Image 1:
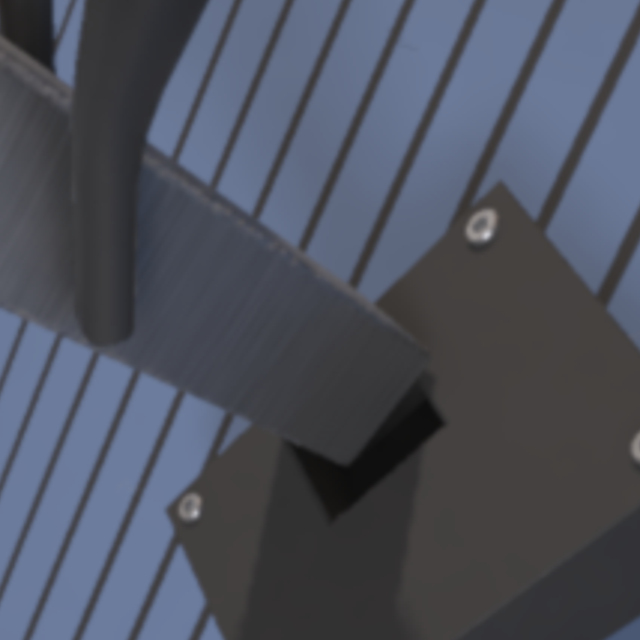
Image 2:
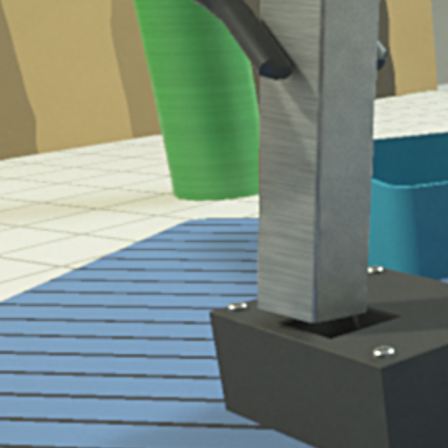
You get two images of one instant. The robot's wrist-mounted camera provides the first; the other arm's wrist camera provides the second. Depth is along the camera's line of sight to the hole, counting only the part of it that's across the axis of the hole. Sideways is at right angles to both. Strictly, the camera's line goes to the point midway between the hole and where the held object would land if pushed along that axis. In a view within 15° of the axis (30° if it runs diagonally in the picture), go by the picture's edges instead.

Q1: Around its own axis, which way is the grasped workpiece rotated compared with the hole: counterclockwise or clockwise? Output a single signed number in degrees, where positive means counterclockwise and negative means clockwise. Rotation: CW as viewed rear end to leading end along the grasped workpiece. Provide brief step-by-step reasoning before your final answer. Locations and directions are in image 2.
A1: Across its leading end, its midline runs from (283, 302) to (342, 317)
Matched to the hole, that would run from (289, 301) to (336, 318)
So it's rolled about 11° counterclockwise
Final answer: +11
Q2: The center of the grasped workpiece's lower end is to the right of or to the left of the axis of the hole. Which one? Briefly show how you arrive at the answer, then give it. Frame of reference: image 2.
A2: Leading end at (312, 309), hole at (339, 319)
Gap along the axis ≈ 3.4 mm
Pushed straight in, it lands at (314, 322)
Its miss has a component of 25.9 px left
Scale that way ≈ 3.96 px/mm
Offset = 25.9 / 3.96 = 6.5 mm
Final answer: Left
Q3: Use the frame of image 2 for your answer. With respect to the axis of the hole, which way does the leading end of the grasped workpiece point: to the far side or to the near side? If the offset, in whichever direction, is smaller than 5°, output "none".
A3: none
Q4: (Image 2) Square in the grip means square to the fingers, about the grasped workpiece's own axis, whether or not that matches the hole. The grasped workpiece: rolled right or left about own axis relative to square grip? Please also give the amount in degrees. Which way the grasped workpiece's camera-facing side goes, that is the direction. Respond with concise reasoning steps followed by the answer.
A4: Across its leading end, its midline runs from (283, 302) to (342, 317)
Square in the fingers, that would run from (289, 301) to (336, 318)
So it's rolled about 11° right
Final answer: Right, 11°
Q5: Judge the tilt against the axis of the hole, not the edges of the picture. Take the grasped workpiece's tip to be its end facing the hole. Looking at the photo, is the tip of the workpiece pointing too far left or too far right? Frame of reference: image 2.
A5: It's pointing too far left.
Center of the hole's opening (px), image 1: (356, 426)
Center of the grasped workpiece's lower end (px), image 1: (348, 377)
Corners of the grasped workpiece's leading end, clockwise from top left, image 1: (351, 285), (434, 355), (346, 468), (272, 397)
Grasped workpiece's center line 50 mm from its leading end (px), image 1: (142, 257)
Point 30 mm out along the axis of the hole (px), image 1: (241, 340)
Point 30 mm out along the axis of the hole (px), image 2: (326, 205)
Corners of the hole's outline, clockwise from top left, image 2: (279, 322), (347, 302), (399, 316), (331, 338)
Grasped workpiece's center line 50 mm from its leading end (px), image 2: (317, 109)
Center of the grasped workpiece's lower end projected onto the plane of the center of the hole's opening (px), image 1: (360, 386)
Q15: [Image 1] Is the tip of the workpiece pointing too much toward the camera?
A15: No
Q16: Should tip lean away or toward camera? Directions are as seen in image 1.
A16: toward
